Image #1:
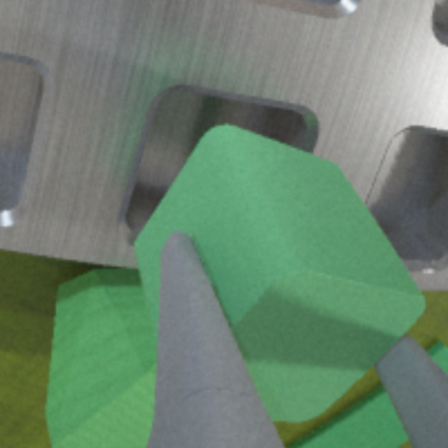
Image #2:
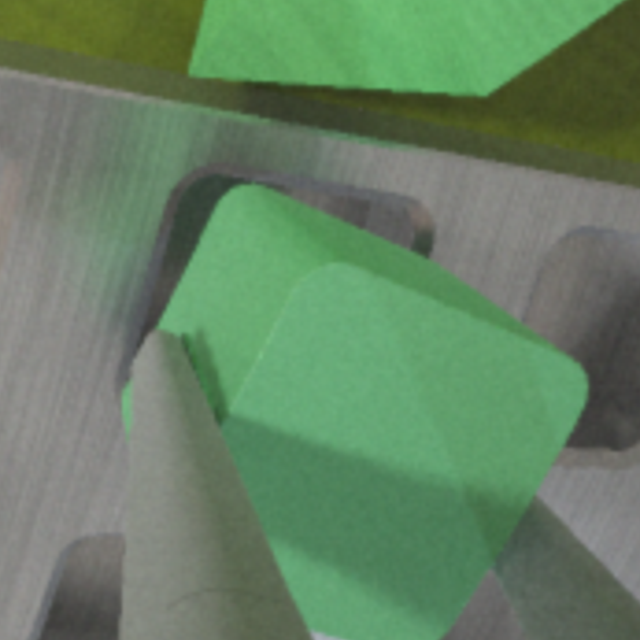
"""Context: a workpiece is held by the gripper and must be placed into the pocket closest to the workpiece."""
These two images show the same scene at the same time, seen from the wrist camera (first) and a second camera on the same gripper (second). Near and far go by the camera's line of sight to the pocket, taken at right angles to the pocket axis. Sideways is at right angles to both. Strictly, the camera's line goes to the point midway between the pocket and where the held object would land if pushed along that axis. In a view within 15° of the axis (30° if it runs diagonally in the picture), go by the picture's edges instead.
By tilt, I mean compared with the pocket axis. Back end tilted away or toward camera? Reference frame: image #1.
away

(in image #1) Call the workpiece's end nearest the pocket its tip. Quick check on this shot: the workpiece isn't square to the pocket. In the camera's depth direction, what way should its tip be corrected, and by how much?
Away from the camera, 8°

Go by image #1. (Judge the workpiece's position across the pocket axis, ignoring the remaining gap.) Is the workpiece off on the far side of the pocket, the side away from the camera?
Yes

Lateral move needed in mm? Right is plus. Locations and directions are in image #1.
-0.7 mm

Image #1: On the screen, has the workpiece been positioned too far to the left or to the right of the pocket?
It has been positioned too far to the right.

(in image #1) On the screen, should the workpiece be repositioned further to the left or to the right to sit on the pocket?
It should be repositioned further to the left.

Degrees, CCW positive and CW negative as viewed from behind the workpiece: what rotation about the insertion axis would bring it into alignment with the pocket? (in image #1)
12°
